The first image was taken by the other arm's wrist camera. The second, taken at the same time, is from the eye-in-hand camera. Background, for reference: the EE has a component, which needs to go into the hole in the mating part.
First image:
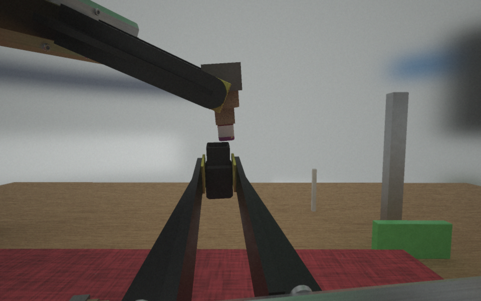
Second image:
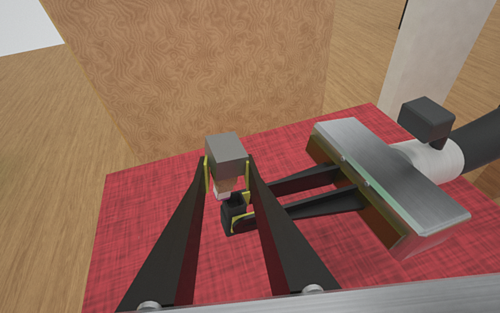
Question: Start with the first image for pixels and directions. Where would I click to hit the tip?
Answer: (226, 138)

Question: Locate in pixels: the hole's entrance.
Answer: (217, 144)

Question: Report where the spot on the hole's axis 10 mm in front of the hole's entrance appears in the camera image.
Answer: (217, 130)

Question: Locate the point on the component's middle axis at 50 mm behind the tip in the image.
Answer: (220, 65)

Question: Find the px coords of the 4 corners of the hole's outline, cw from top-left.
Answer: (208, 142), (226, 142), (227, 146), (208, 147)

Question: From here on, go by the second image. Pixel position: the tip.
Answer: (221, 194)

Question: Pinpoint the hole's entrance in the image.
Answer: (234, 199)

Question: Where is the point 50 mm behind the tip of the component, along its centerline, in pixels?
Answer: (226, 146)

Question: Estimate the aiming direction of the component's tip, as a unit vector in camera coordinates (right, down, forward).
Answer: [-0.14, 0.70, 0.70]

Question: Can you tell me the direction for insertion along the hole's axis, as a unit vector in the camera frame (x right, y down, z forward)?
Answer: [-0.07, 0.73, 0.68]

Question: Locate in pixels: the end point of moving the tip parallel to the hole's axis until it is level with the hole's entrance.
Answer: (221, 196)

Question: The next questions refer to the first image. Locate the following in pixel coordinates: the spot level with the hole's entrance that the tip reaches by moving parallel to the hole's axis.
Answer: (226, 141)

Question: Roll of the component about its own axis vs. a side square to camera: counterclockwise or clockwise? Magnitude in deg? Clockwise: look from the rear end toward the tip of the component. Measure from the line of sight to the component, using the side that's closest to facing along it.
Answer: Hard to tell from this view: probably between 17° clockwise and 13° counterclockwise. I'd look again from closer, or from another side.

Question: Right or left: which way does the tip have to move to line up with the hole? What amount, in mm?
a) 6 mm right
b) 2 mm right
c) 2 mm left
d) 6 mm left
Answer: d

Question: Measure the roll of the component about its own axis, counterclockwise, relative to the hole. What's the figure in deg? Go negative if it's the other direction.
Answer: 1

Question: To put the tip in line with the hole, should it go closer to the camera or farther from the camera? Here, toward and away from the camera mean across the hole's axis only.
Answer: closer

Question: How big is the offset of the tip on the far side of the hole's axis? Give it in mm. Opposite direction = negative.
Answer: 8

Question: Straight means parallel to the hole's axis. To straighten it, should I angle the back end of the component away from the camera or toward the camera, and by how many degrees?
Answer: Away from the camera, 3 degrees

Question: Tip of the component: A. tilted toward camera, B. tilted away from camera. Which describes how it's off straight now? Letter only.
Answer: B

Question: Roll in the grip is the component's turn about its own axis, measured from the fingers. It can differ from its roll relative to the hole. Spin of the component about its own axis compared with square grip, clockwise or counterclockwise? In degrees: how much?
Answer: counterclockwise, 17°

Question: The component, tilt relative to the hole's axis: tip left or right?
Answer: right

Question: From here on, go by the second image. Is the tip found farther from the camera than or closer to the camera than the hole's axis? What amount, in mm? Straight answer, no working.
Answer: farther, 3 mm

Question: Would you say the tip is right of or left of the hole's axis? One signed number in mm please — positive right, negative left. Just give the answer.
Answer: -10

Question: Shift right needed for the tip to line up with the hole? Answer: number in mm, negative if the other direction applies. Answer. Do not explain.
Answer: 10
